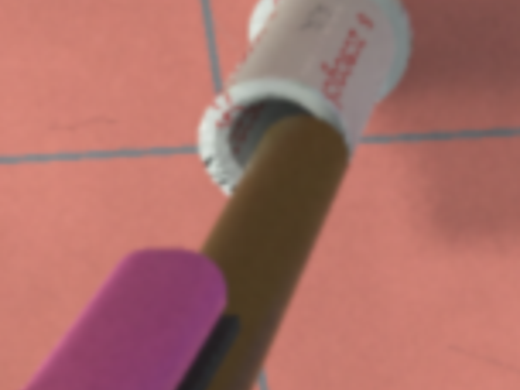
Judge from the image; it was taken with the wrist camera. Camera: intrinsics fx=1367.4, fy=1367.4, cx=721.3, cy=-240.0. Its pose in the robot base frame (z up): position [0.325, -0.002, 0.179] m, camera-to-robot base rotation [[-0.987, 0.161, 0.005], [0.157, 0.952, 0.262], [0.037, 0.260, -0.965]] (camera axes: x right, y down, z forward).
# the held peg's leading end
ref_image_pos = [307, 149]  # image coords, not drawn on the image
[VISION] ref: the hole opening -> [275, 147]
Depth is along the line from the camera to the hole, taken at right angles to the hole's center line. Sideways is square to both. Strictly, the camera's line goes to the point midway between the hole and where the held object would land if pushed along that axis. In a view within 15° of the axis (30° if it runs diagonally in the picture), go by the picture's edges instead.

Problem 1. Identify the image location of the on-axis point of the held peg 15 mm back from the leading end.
[272, 220]

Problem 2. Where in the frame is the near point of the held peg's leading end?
[321, 123]

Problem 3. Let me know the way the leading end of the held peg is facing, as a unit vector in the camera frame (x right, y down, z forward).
[-0.04, -0.24, 0.97]

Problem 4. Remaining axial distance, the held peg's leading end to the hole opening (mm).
1.3 mm

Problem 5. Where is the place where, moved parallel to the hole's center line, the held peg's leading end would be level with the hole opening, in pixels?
[310, 143]

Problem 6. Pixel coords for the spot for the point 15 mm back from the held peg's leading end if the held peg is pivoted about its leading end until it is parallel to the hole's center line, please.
[272, 223]

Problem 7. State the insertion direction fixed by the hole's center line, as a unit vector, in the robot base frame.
[0.00, 0.00, -1.00]

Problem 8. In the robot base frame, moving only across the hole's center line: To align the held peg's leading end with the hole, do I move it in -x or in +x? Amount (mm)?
4.3 mm +x

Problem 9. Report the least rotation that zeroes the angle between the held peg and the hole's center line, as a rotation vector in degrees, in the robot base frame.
[-1, 0, 0]

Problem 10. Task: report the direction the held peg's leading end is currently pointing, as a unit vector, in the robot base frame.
[0.00, 0.02, -1.00]

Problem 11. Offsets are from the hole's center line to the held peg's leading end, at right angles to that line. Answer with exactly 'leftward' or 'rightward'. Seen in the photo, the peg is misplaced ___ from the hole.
rightward

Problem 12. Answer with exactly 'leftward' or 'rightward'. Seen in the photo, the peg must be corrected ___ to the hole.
leftward

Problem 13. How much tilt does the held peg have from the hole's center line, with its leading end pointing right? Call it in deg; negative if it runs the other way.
0.5

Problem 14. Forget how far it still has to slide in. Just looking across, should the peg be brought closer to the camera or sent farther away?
farther away

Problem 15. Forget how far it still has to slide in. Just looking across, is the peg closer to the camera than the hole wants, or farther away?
closer
